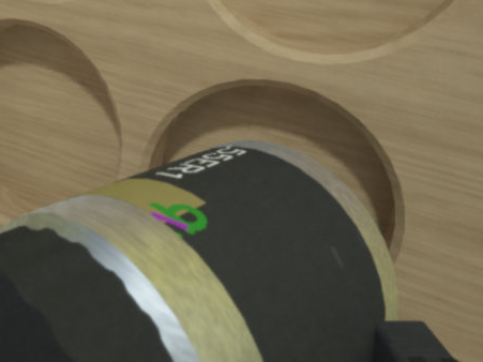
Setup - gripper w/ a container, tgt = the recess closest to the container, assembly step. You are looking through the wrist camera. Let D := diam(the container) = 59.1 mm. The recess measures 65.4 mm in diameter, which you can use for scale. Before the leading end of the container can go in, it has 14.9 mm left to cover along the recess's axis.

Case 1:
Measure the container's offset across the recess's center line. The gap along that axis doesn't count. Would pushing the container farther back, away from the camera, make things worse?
Yes
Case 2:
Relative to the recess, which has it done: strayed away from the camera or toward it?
away
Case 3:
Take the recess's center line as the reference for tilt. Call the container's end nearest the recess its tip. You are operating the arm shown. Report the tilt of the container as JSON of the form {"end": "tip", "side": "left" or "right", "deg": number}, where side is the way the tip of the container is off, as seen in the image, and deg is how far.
{"end": "tip", "side": "right", "deg": 20}
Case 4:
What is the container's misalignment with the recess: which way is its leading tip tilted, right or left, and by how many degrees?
Right, 20 degrees
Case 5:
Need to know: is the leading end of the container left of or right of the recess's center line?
right
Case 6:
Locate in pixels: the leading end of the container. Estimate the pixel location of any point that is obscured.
(268, 260)
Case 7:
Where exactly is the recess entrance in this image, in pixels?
(258, 208)
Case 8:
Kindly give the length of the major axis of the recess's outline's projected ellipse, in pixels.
259
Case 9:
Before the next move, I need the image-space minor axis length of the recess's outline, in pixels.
224
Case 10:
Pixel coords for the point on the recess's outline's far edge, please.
(220, 304)
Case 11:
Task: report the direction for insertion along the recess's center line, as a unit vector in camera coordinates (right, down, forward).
[0.39, -0.23, 0.89]
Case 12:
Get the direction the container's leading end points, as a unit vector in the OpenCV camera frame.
[0.68, -0.15, 0.72]
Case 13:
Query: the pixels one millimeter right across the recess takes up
3.9
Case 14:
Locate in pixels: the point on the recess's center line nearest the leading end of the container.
(246, 233)
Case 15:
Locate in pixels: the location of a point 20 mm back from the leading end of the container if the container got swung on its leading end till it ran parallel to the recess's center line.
(252, 309)
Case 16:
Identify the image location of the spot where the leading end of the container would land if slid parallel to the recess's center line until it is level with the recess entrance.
(278, 232)
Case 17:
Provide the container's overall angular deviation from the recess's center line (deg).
20
